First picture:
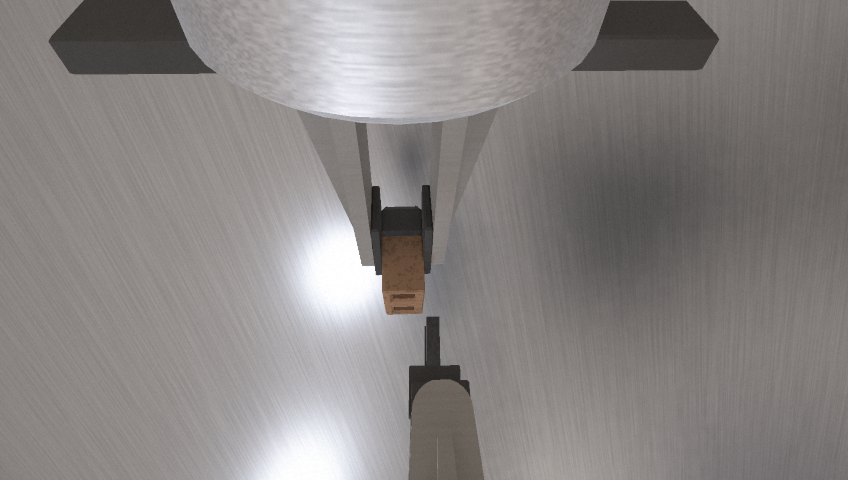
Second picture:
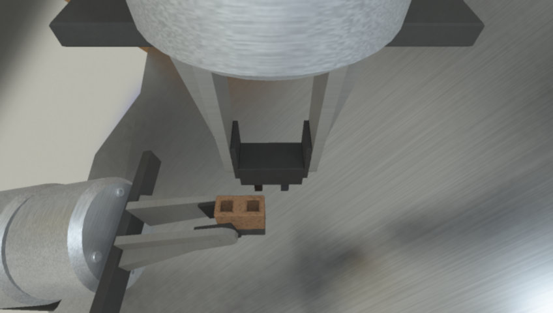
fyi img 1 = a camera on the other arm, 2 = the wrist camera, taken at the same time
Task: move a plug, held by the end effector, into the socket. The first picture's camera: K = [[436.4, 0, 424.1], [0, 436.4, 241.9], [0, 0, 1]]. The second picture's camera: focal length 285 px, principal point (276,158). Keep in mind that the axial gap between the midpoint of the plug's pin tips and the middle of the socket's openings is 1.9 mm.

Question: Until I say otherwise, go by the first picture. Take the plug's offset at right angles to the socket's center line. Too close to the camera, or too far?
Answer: Too far.
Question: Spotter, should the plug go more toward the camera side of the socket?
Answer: Yes
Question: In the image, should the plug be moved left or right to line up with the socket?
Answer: Left
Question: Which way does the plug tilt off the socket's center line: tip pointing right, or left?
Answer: right
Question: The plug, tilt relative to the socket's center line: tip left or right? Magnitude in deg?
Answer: right, 2°
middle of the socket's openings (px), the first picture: (404,304)
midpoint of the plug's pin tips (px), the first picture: (431,322)
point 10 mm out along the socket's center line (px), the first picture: (405,342)
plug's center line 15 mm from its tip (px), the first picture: (432,375)
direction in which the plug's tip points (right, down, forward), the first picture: [-0.01, -0.92, 0.40]
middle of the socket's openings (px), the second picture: (239,205)
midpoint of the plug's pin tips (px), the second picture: (271,187)
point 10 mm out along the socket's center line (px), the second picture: (237,194)
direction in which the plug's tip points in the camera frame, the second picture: [-0.01, 0.57, 0.82]
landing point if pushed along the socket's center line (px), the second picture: (271,189)
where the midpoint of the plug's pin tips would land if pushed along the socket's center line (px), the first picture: (431,316)
